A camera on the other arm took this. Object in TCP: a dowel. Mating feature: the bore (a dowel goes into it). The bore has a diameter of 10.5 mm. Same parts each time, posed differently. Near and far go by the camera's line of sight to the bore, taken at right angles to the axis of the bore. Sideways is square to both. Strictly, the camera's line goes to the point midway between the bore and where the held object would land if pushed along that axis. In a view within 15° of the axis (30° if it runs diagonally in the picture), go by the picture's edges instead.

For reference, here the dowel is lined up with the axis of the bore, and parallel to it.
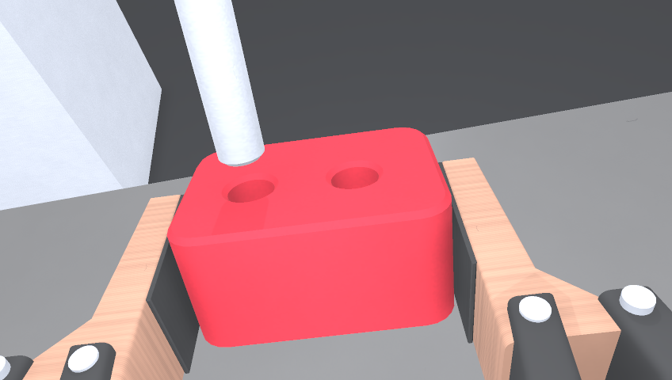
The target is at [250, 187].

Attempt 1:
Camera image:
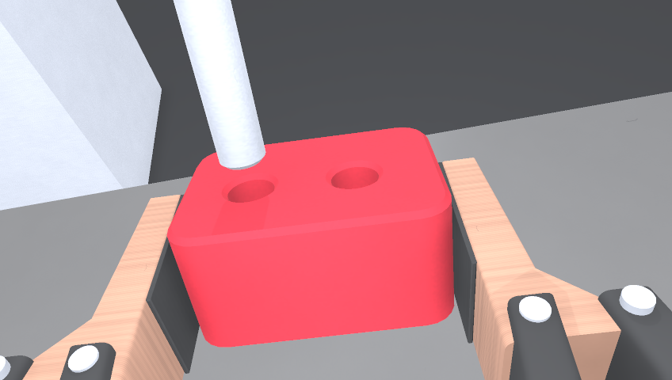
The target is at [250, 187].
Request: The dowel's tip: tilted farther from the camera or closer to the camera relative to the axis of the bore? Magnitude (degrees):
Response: 0 degrees

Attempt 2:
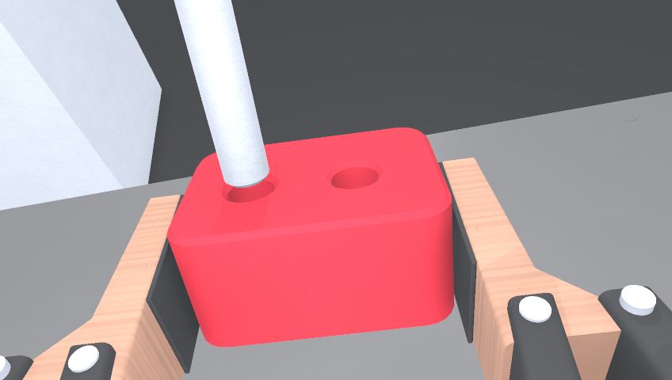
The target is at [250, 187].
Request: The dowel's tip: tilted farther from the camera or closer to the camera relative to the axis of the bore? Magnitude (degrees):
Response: 0 degrees

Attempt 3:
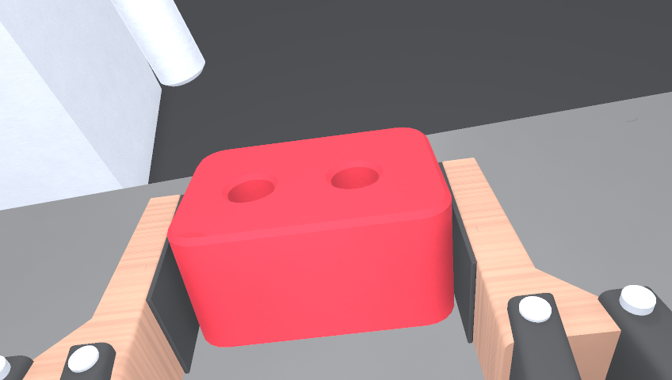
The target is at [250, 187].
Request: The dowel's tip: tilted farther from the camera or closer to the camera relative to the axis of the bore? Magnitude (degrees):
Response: farther, 8 degrees

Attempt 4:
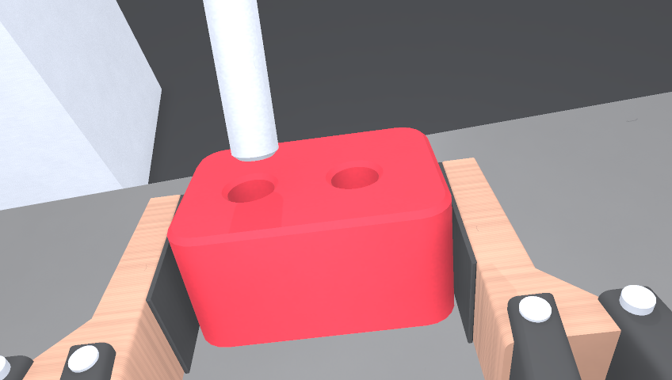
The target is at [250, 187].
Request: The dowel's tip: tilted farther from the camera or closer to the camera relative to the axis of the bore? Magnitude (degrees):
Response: closer, 9 degrees

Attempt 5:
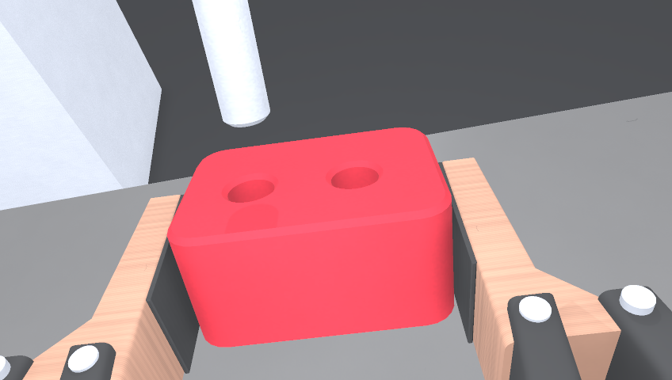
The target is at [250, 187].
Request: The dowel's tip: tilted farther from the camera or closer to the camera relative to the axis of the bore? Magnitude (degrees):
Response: closer, 1 degree

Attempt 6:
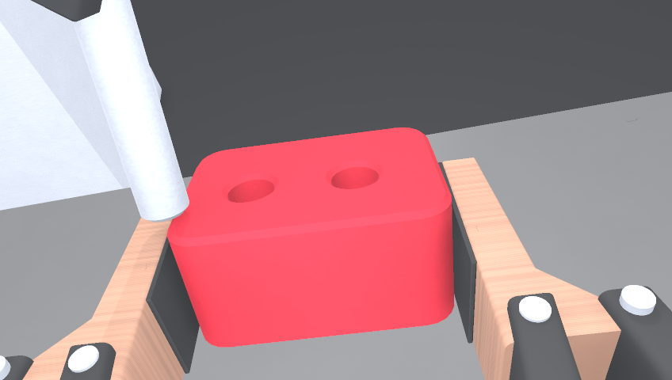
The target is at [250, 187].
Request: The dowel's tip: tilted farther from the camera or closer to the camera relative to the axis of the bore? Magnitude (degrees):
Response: closer, 2 degrees

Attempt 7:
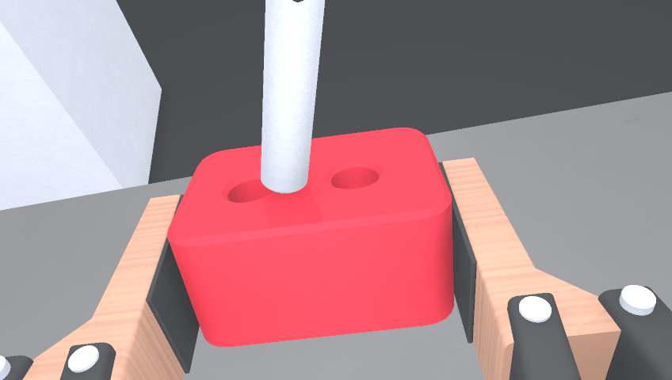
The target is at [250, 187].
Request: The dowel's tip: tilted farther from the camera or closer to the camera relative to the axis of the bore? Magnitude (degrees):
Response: farther, 11 degrees
